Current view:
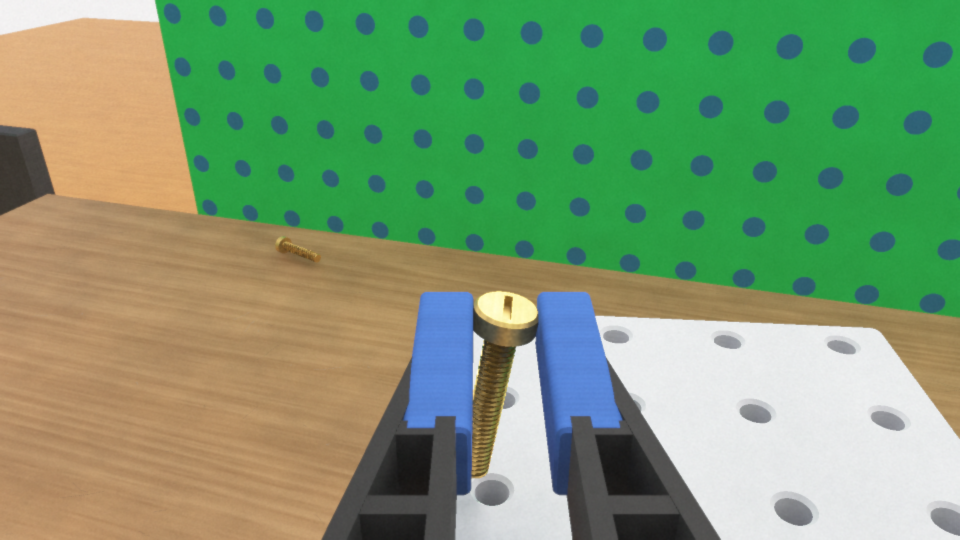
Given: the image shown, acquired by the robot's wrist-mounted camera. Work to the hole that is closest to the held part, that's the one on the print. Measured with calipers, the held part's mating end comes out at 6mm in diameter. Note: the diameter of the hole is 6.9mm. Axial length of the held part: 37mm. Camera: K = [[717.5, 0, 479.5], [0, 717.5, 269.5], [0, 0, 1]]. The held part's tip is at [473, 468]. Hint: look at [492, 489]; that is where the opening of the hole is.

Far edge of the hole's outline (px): [491, 476]
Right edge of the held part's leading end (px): [488, 470]
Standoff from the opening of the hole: 5.0 mm
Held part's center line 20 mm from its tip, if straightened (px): [472, 384]
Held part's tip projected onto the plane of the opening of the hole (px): [473, 487]

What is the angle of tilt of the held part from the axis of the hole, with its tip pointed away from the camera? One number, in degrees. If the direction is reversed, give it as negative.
0

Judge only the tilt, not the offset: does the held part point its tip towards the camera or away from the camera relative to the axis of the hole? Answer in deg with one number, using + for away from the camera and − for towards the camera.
0

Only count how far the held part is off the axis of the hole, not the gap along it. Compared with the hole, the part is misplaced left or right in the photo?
Left

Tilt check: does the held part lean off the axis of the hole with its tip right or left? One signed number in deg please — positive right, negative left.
-9

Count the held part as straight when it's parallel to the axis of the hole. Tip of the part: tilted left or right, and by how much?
Left by 9°

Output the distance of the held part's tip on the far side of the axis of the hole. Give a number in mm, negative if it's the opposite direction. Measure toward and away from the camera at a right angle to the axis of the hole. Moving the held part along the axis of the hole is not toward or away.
+0.4

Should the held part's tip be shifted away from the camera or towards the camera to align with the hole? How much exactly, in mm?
Towards, 0.4 mm

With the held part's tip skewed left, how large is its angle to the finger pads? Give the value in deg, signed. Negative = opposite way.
+9
